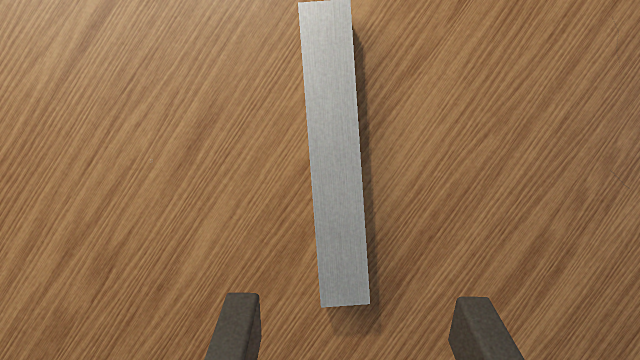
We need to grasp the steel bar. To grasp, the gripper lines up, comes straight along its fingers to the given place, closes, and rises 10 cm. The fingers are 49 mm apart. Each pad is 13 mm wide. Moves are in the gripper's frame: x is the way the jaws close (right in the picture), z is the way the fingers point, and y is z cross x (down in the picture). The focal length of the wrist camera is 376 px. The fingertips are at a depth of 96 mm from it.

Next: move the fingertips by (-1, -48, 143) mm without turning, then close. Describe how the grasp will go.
The fingers miss it, and close on air.

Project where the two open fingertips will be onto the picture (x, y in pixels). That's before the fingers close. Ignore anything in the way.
(294, 57) and (383, 59)

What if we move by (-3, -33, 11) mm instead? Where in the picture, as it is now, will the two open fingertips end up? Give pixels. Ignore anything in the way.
(247, 180) and (446, 183)

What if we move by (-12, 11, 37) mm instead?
(245, 260) and (381, 263)

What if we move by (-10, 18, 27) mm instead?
(247, 296) and (390, 298)

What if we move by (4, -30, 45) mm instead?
(289, 147) and (435, 150)
